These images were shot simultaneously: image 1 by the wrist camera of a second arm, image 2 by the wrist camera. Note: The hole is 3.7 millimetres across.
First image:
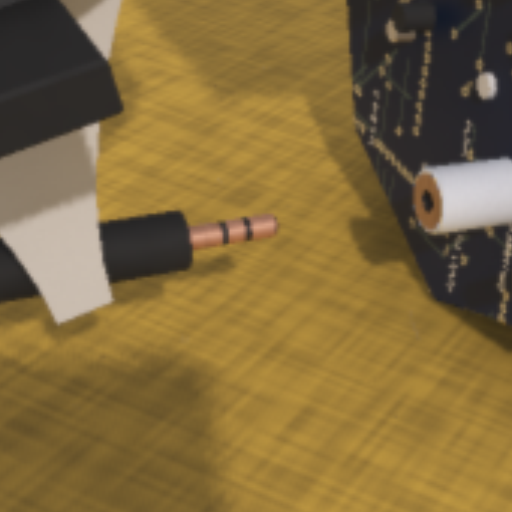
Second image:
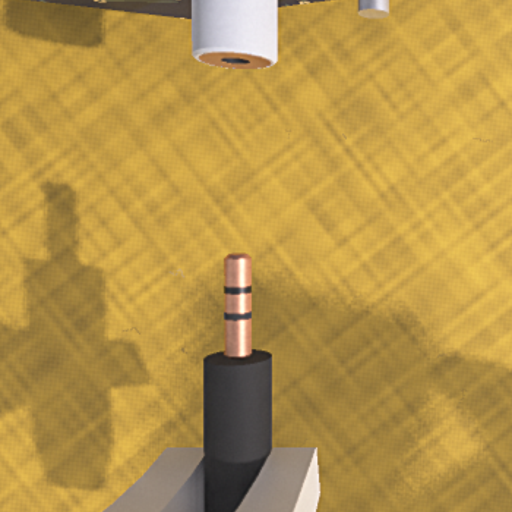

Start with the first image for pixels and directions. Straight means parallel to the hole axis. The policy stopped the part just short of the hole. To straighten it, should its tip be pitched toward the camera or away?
Its tip should be pitched away from the camera.

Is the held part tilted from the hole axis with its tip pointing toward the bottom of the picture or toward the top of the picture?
up

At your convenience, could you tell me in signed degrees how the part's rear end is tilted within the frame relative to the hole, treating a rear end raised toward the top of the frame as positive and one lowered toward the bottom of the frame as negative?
-2°

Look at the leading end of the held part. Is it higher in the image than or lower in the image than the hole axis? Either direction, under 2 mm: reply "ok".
ok

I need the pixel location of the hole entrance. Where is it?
(427, 201)

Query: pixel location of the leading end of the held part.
(275, 224)

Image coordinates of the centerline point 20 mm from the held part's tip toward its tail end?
(141, 246)

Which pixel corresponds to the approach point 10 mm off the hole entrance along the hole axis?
(370, 208)

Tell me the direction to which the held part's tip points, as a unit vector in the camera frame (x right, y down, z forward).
[0.88, -0.15, 0.46]

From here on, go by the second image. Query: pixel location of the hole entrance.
(235, 60)

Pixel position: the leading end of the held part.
(238, 254)

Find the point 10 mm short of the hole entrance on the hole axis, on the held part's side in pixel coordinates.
(235, 136)

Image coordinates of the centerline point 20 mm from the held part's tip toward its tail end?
(238, 400)

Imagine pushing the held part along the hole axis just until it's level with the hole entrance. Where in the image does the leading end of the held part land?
(237, 61)

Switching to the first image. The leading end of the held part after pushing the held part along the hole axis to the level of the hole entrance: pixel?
(427, 204)
